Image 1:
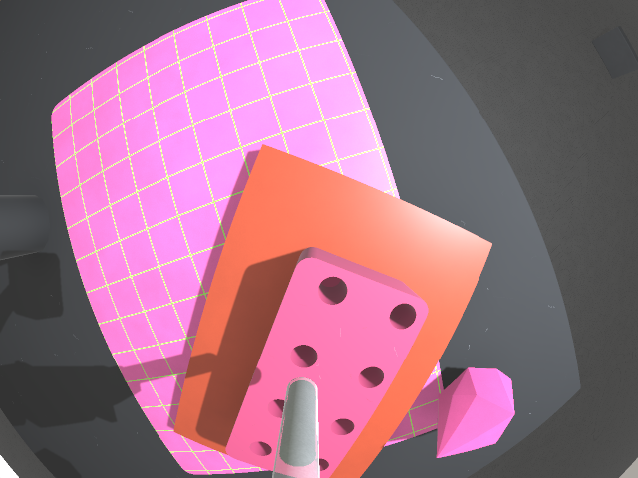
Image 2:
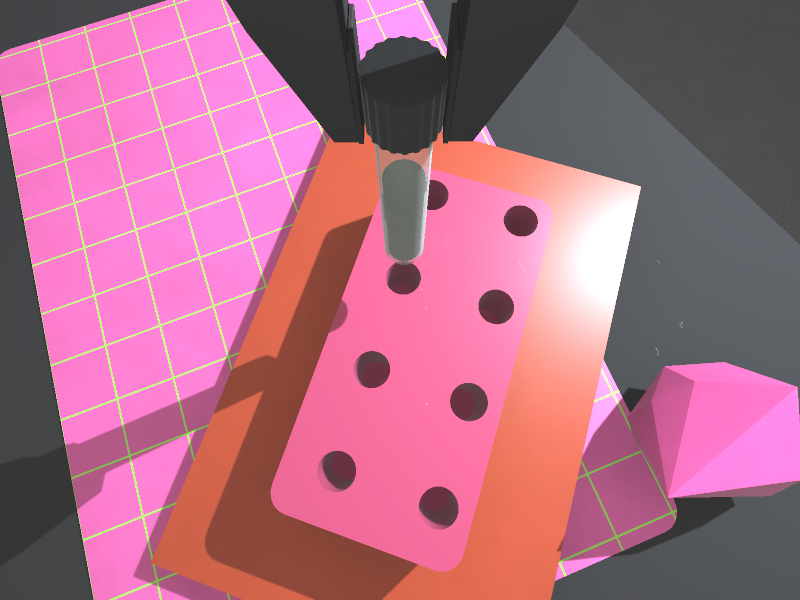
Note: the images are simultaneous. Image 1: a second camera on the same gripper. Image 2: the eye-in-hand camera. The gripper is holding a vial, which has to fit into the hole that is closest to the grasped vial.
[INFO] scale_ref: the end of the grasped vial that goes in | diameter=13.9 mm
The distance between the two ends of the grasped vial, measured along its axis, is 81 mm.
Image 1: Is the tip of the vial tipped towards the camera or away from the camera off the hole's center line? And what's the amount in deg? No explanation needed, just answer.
away, 4 degrees
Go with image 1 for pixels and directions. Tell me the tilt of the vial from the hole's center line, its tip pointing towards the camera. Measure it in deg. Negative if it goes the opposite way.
-4
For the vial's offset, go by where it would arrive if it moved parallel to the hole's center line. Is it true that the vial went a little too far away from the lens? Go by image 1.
No
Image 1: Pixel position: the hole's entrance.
(303, 356)
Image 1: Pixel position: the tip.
(302, 389)
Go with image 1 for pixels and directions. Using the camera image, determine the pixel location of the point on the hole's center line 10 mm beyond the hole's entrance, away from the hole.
(303, 365)
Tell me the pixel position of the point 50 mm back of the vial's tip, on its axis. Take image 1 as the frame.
(296, 466)
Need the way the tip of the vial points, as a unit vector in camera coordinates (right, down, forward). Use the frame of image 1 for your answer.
[-0.01, -0.04, 1.00]
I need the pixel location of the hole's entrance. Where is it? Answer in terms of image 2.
(403, 277)
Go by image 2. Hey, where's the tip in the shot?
(404, 248)
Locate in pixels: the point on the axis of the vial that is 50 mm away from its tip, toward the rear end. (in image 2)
(403, 165)
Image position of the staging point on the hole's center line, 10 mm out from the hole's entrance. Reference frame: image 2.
(403, 270)
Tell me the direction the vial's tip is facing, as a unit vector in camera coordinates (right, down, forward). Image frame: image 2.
[0.01, 0.31, 0.95]
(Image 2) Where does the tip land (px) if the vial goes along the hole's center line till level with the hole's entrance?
(404, 276)
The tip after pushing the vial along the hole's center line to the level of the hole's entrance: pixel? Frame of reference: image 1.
(304, 355)
